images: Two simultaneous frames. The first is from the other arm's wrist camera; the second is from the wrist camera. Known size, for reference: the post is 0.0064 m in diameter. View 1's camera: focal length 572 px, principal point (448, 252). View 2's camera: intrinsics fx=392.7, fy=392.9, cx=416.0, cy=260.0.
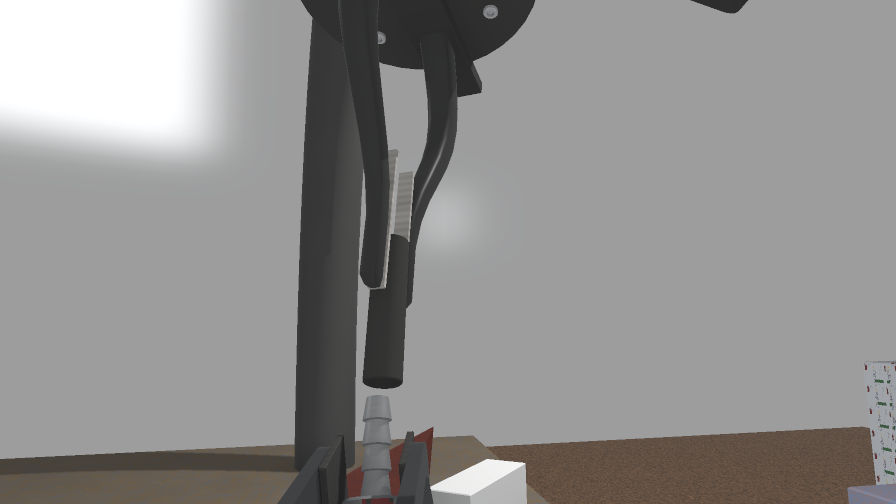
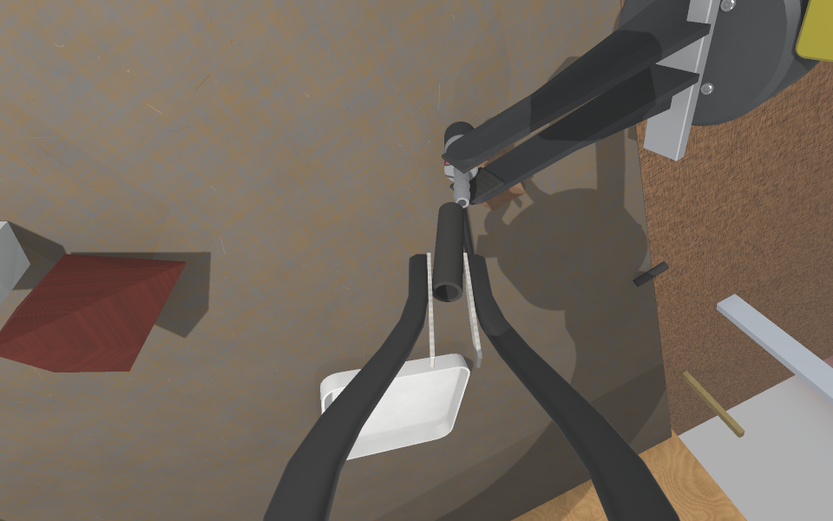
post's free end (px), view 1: (377, 398)
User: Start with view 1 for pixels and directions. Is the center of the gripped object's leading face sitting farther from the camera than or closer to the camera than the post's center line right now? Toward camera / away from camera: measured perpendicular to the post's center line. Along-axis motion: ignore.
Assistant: farther
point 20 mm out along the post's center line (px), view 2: (463, 241)
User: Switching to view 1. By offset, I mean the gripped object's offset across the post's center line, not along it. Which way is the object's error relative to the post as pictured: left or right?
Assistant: Right
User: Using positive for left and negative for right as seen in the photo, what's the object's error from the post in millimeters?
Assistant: -1.0 mm
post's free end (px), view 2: (462, 202)
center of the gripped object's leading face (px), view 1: (382, 383)
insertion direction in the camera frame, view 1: [0.04, 0.88, -0.48]
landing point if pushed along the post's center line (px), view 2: (451, 204)
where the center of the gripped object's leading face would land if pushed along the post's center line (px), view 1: (382, 402)
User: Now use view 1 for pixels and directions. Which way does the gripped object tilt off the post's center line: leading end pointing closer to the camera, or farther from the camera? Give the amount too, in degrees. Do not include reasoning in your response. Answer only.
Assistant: closer, 1.3°
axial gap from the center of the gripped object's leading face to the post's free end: 4.4 mm
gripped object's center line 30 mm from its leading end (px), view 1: (389, 269)
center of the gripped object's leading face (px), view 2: (451, 211)
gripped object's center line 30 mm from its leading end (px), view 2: (447, 272)
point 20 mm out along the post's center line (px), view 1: (379, 314)
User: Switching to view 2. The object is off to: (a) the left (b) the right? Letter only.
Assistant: a
